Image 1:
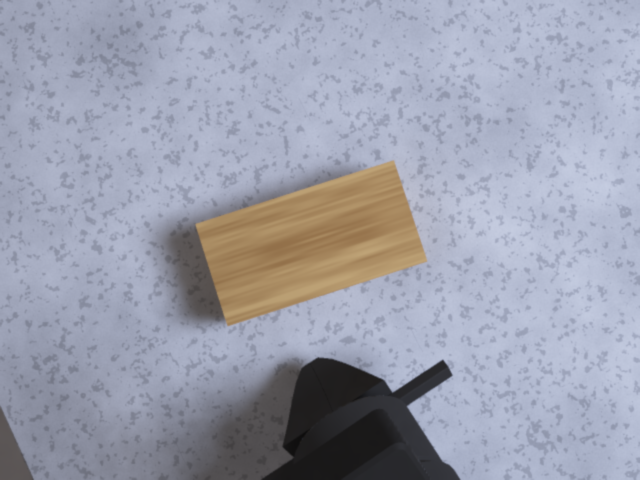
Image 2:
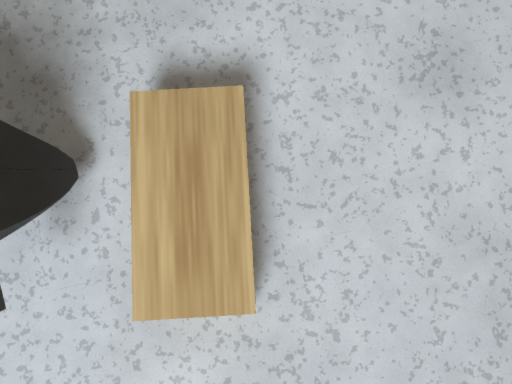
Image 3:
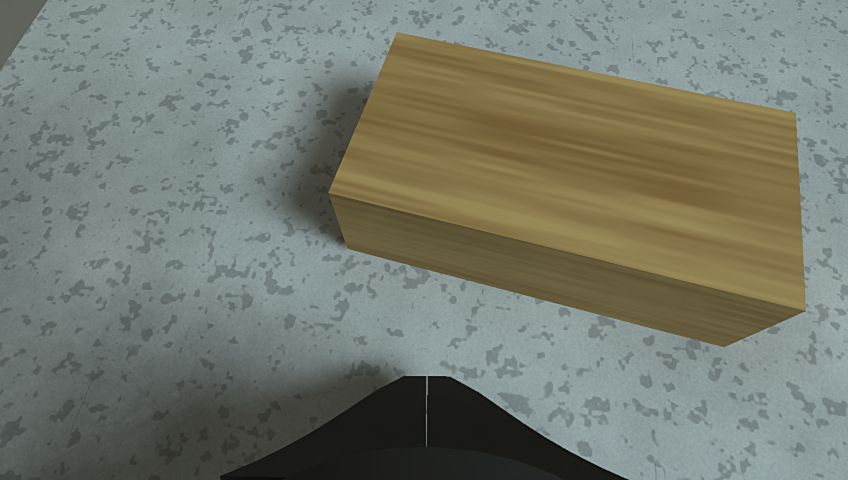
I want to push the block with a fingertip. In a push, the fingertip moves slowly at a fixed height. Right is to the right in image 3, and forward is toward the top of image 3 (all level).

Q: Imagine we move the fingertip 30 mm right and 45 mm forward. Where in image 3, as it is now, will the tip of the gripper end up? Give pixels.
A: (530, 222)

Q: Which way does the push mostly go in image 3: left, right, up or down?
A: up

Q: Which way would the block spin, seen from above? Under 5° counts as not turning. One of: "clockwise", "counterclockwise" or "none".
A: none

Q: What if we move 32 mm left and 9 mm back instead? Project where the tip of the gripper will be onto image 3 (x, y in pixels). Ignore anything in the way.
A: (294, 425)

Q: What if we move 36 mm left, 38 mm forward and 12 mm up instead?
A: (285, 225)

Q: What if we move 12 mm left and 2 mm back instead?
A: (377, 392)

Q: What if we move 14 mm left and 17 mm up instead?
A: (363, 371)
